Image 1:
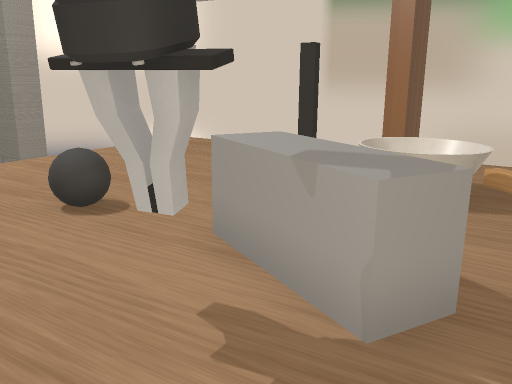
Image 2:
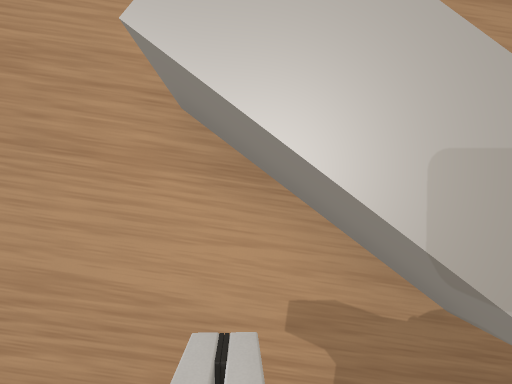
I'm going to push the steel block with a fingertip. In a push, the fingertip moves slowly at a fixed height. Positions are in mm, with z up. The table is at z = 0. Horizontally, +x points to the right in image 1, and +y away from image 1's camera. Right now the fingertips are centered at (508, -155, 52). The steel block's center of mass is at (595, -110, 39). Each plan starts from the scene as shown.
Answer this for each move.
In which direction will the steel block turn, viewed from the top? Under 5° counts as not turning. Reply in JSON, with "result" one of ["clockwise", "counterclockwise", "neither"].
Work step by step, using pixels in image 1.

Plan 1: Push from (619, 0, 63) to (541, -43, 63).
Center of mass: (311, 208)
Path: (325, 148) to (232, 155)
Looking along the push, its line passes 85 mm right of the center of mass.
Pushing on the right turns it counterclockwise.
Answer: {"result": "counterclockwise"}

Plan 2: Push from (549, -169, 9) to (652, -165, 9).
Center of mass: (311, 208)
Path: (237, 291) to (424, 289)
Looking along the push, its line passes 57 mm right of the center of mass.
Pushing on the right turns it counterclockwise.
Answer: {"result": "counterclockwise"}
